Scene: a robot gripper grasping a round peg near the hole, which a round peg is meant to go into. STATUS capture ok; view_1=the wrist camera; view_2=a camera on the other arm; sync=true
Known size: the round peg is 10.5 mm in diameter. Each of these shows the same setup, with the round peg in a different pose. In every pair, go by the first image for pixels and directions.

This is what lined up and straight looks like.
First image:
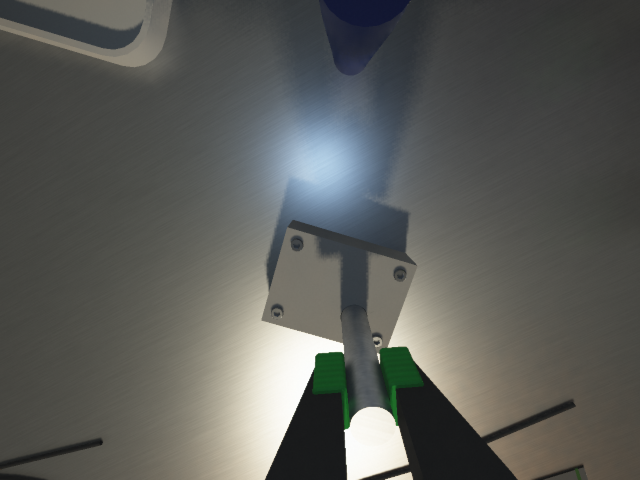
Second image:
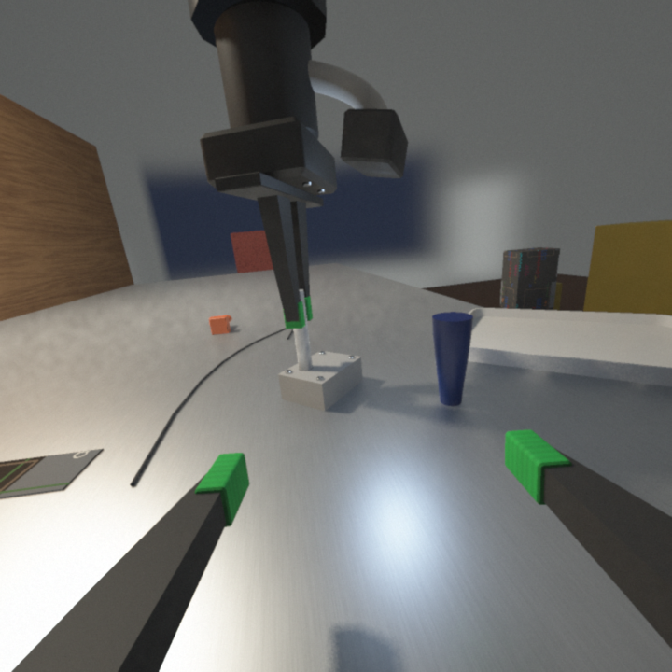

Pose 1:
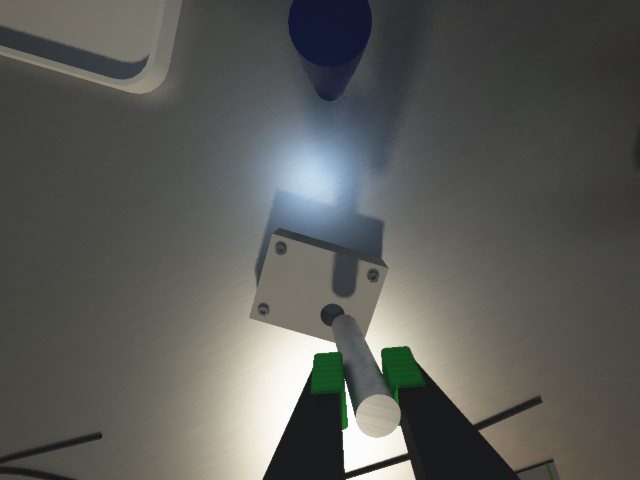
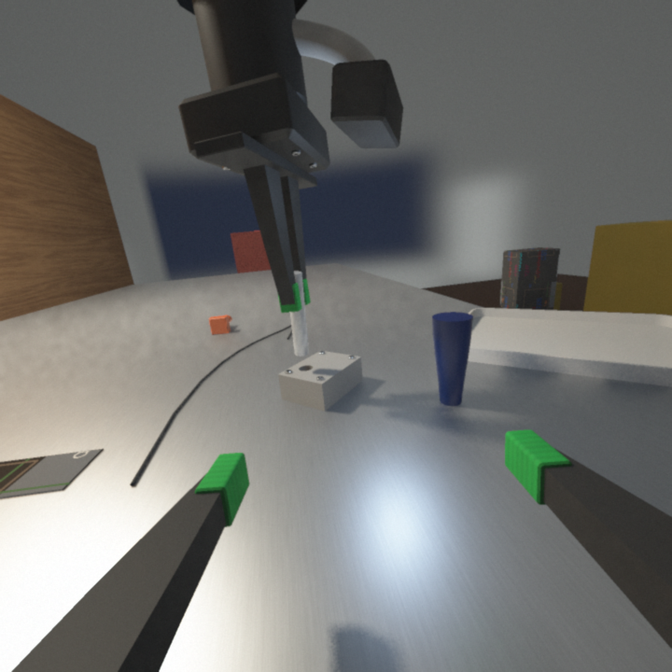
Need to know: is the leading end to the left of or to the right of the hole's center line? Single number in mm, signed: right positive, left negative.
5

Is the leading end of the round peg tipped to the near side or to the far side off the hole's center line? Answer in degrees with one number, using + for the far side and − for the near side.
4
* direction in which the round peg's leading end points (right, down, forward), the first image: [-0.07, -0.08, 0.99]
